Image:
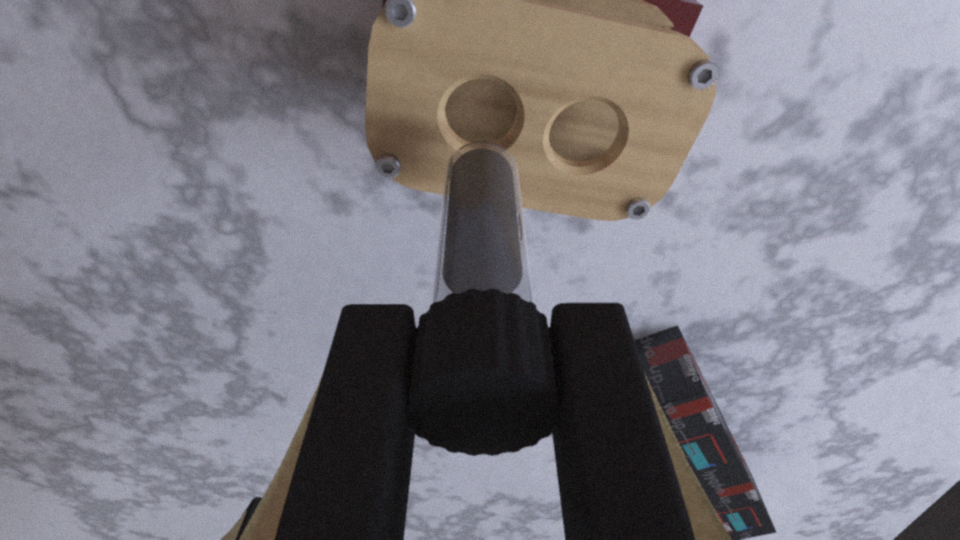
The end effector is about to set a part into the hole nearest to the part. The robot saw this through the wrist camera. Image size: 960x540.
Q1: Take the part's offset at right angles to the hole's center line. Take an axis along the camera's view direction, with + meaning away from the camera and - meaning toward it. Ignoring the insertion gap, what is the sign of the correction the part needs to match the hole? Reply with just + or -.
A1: -

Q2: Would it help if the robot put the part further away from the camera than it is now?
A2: No
